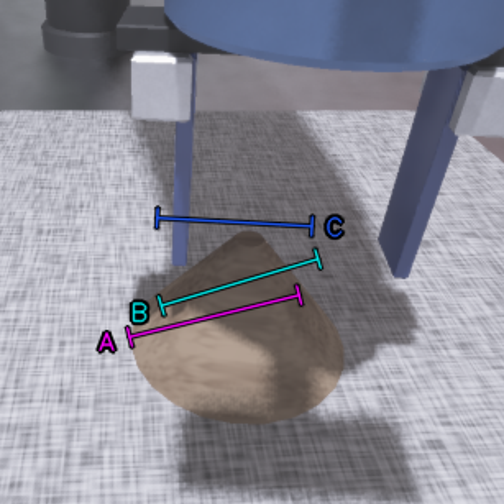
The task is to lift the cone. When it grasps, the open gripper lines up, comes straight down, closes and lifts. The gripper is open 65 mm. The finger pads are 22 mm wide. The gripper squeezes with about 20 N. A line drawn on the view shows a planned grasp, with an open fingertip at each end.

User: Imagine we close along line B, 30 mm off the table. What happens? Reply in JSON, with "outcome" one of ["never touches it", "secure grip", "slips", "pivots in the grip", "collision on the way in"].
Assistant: {"outcome": "slips"}
